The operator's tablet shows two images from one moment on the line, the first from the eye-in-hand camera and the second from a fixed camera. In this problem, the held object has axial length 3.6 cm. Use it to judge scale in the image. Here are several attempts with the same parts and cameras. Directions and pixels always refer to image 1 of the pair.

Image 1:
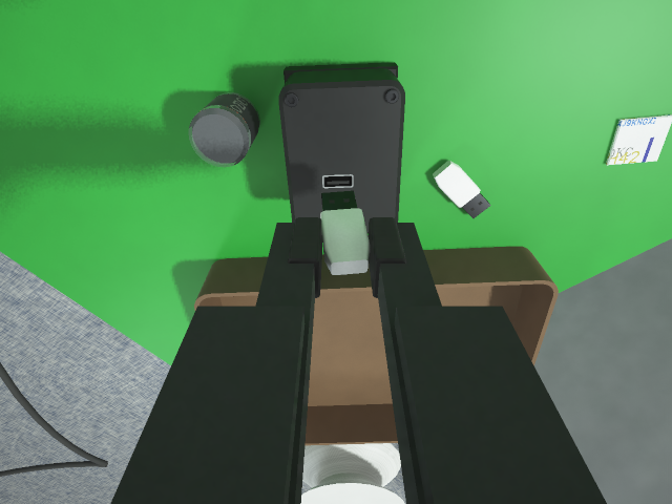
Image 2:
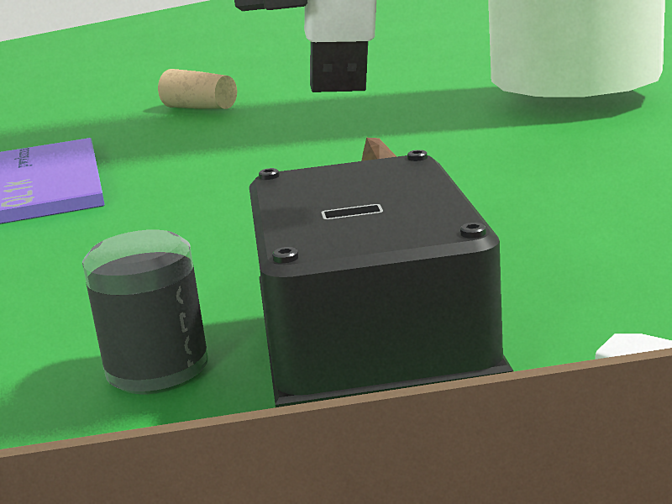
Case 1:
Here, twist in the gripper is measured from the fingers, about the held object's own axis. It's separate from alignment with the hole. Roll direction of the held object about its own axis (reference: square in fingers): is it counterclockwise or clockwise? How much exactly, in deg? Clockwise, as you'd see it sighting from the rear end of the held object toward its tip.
Counterclockwise, 1°

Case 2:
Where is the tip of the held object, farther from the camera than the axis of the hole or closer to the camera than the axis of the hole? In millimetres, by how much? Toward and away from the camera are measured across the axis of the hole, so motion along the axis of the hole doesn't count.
Closer, 5.7 mm

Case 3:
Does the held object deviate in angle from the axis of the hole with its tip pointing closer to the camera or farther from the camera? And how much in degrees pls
Closer, 12°
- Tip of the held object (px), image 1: [337, 196]

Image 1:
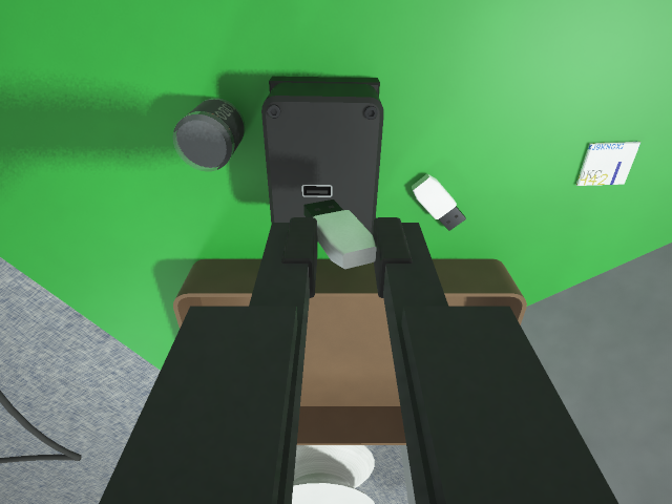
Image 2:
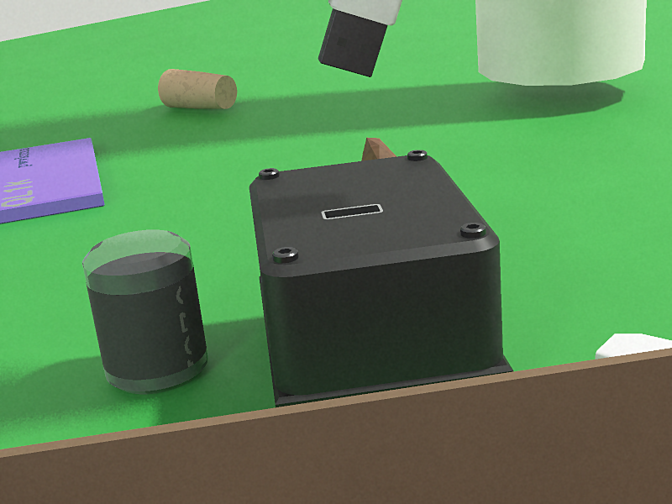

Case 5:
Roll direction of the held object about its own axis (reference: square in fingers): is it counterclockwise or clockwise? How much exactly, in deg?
0°

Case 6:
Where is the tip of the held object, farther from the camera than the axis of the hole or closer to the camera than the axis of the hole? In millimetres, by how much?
Closer, 7.8 mm
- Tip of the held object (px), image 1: [318, 206]

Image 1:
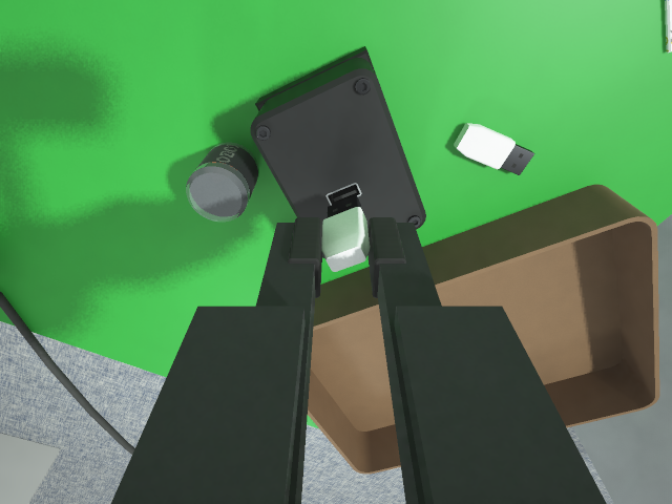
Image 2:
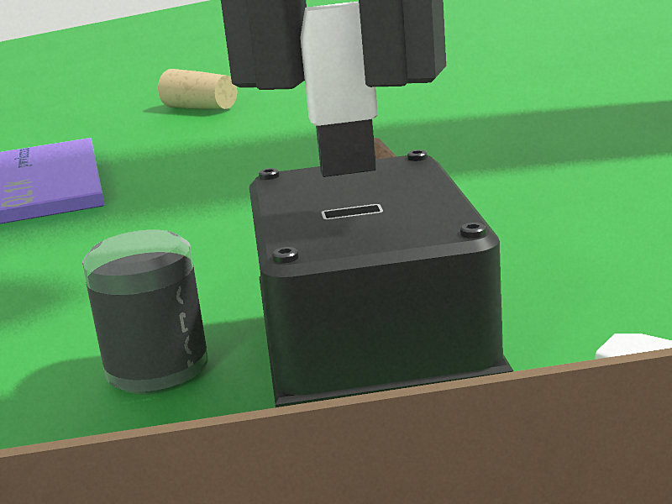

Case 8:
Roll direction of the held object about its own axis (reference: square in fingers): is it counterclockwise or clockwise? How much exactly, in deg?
Counterclockwise, 24°

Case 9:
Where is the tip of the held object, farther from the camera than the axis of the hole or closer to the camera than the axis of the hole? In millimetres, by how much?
Closer, 0.1 mm

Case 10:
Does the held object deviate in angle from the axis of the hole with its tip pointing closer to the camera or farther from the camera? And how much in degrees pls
0°
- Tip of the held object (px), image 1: [344, 205]

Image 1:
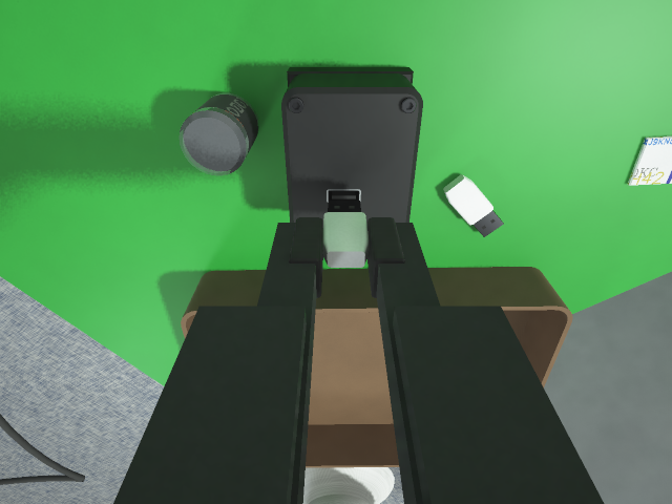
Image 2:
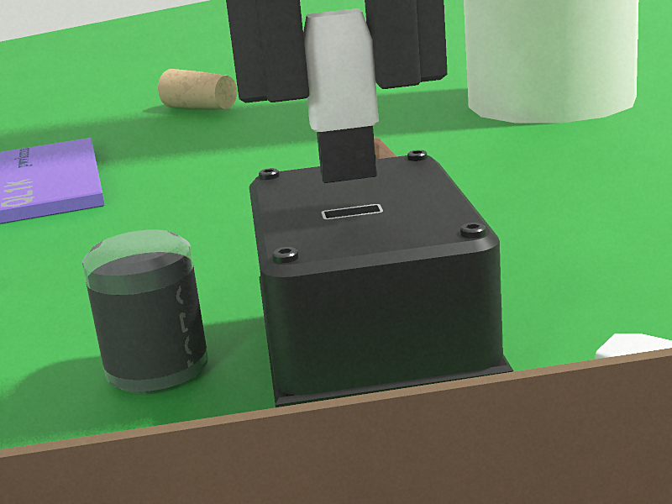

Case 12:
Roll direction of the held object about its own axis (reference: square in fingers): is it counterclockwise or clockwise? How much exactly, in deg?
0°

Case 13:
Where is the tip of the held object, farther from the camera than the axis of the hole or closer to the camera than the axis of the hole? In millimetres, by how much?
0.0 mm

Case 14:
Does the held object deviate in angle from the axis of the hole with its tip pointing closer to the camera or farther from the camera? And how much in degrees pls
0°
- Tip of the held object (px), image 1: [344, 205]
